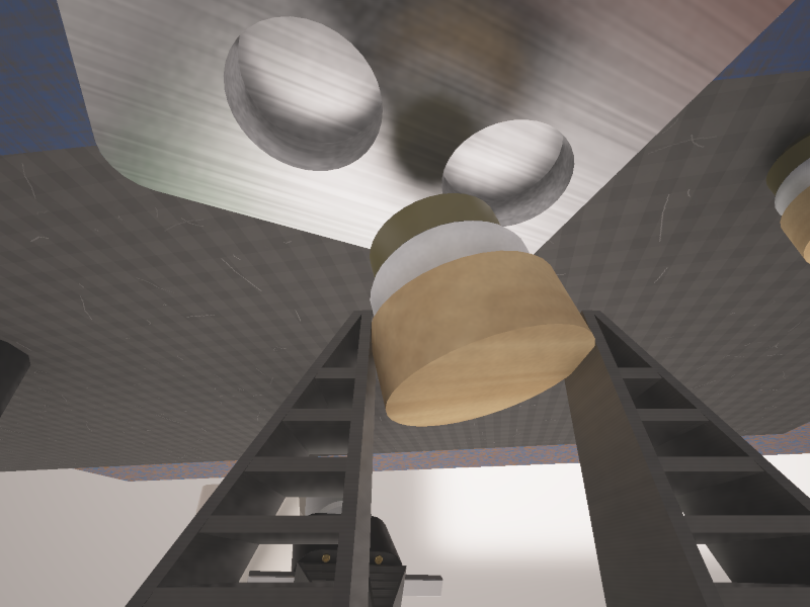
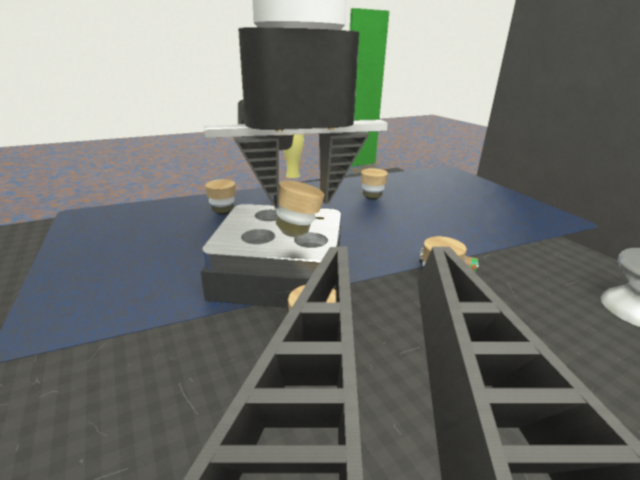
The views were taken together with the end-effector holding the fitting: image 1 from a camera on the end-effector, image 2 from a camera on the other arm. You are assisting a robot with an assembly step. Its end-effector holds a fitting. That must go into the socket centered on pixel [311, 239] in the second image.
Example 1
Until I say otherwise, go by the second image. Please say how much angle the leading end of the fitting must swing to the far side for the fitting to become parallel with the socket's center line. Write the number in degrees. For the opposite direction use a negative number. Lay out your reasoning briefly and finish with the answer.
If it were straight, the fitting would be seen about 64° from end-on
It's seen about 68° from end-on
Its back end leans 68 - 64 = 4° to the far side, so its leading end points to the near side
Answer: 4
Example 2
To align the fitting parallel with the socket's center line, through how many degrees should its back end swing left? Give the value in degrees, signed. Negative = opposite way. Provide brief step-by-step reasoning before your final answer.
Leading end at (290, 233)
30 mm back along its center line: (300, 196)
If it were straight, that would be at (290, 196)
The difference has a component of 10.0 px right
At about 1.38 px/mm, that's 10.0 / 1.38 = 7.2 mm
Its back end leans asin(7.2 / 30) = 14° that way, so its leading end points left
Answer: 14
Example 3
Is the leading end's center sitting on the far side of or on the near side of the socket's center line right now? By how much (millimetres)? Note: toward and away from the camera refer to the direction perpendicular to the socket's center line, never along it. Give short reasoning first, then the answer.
The second image: leading end at (290, 233), socket at (311, 239)
The first image: leading end at (425, 226), socket at (506, 180)
Let g be the gap along the axis, d the offset away from the second image's camera, and s the offset to the right in the second image
s ≈ -15.8 mm
In the second image it looks 4.8 mm out along the axis: 0.89 g + 0.46 d + 0.01 s = 4.8
In the first image it looks 4.0 mm out along the axis: 0.65 g - 0.62 d + 0.45 s = 4.0
Solving: g = 9.6 mm, d = -7.8 mm
Answer: near side, 7.8 mm
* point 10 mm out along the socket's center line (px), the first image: (513, 213)
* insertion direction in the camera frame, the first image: [0.00, -0.83, 0.56]
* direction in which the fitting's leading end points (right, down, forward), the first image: [-0.25, -0.80, 0.55]
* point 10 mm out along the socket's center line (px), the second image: (311, 228)
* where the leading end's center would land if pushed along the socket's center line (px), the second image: (290, 244)
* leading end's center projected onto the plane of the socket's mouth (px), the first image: (424, 194)
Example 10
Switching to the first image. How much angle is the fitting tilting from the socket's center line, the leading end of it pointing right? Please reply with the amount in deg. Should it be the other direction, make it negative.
-14
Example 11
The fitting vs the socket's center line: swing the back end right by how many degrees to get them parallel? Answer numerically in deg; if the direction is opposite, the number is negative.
-14
